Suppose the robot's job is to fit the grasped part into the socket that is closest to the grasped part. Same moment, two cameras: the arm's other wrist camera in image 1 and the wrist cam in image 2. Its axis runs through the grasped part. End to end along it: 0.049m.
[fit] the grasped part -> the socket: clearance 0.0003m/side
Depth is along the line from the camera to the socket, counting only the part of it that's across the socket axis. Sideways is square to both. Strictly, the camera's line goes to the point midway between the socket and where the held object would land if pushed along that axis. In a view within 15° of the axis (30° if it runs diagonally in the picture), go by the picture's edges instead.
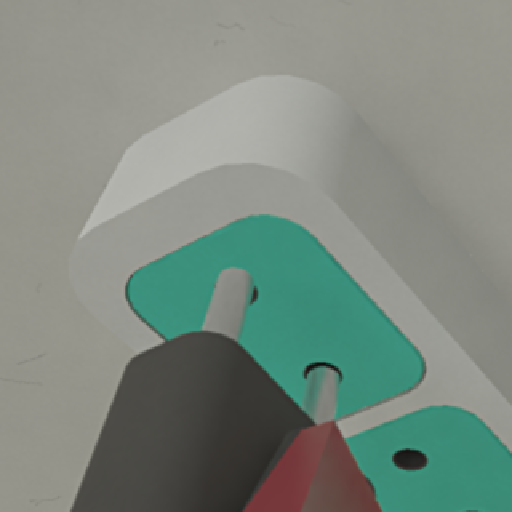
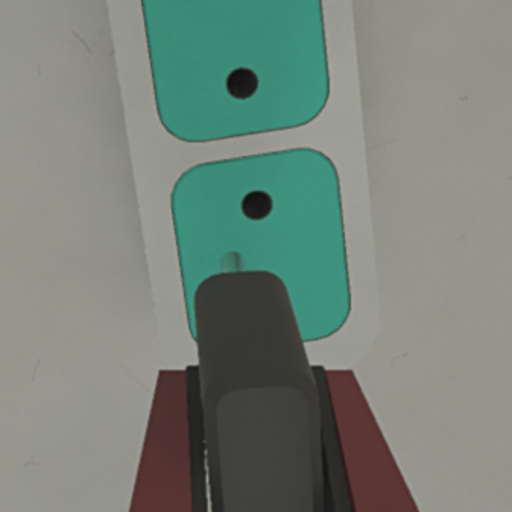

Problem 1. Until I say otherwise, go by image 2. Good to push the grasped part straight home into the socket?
Not yet. Swing the grasped part's back end 4.6° right, pivoting on its tip. Roll it 3.2° counterclockwise, as seen from its back end. Move the grasped part 8.4 mm right and 4.2 mm toward the camera. Then guide it straight in.
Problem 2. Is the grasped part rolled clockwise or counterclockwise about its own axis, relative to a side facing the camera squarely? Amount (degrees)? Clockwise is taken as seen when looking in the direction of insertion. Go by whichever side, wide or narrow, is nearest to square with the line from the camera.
clockwise, 5.4°
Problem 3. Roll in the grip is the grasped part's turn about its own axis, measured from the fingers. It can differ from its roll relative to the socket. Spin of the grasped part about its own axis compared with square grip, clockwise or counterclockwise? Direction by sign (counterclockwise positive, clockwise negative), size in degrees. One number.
4.9
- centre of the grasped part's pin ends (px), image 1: x=282, y=330
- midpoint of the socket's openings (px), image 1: x=281, y=334
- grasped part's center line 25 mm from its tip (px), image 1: x=250, y=476
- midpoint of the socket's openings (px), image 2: x=262, y=254
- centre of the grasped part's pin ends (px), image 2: x=235, y=311
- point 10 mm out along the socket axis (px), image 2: x=273, y=276
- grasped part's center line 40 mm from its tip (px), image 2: x=260, y=454
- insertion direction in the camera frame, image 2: [-0.07, -0.24, 0.97]
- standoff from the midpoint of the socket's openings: 8.3 mm
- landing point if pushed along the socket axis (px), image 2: x=228, y=291
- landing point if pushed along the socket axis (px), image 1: x=294, y=288
